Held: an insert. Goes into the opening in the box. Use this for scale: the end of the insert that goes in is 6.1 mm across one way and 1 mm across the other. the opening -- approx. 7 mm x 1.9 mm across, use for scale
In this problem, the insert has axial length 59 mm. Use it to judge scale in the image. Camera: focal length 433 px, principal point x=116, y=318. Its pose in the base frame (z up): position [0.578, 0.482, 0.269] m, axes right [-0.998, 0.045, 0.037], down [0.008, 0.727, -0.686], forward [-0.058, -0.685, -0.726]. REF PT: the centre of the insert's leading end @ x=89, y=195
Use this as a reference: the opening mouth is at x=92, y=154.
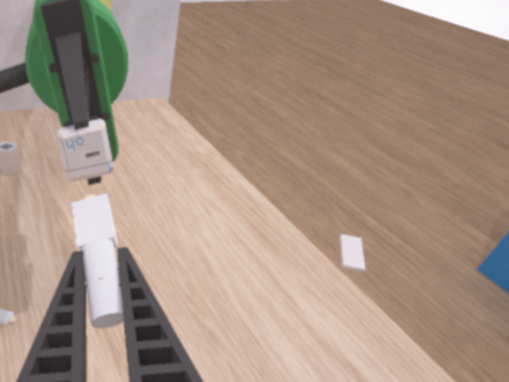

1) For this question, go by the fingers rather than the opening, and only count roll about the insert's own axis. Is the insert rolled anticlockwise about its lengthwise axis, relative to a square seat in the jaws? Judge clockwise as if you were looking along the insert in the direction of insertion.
yes
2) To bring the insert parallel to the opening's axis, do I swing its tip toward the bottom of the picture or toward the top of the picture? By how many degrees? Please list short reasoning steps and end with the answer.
Tip at x=89, y=195
50 mm back along its center line: x=105, y=295
If it were straight, that would be at x=89, y=254
The difference has a component of 45.0 px toward the bottom of the picture
At about 3.5 px/mm, that's 45.0 / 3.5 = 12.9 mm
Its tail end leans asin(12.9 / 50) = 15° that way, so its tip points toward the top of the picture
=> down, 15°
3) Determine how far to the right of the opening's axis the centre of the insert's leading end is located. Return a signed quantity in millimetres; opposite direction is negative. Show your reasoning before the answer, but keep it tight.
Tip at x=89, y=195, opening at x=92, y=154
Gap along the axis ≈ 65.5 mm
Pushed straight in, it lands at x=89, y=155
Its miss has a component of 3.5 px to the left
Scale that way ≈ 2.12 px/mm
Offset = 3.5 / 2.12 = 1.7 mm
=> -1.7
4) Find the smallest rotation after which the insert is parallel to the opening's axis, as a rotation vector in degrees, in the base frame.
[15, 1, -4]
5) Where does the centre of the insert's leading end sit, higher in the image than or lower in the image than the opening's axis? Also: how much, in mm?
lower, 0.3 mm
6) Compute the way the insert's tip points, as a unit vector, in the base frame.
[0.08, -1.00, 0.01]
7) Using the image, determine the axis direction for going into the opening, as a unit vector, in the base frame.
[0.00, -0.97, -0.25]
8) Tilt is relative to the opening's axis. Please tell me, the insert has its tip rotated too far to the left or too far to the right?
Too far to the left.
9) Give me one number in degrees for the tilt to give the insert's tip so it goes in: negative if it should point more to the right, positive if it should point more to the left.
-4°
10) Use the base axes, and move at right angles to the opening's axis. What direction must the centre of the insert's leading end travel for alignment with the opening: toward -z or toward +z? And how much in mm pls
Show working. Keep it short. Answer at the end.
Move to the right ≈ 1.6 mm, along [-1.00, -0.01, 0.02]
Move toward the bottom of the picture ≈ -0.3 mm, along [-0.02, 0.25, -0.97]
z: 1.6 × 0.02 + -0.3 × -0.97 = 0.3 mm
=> +z, 0.3 mm
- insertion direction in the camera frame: [-0.05, -0.53, 0.85]
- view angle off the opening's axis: 11°
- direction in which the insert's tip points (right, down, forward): [-0.12, -0.73, 0.67]
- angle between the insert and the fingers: 6°
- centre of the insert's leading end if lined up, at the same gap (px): x=94, y=194
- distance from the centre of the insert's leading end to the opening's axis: 1.7 mm
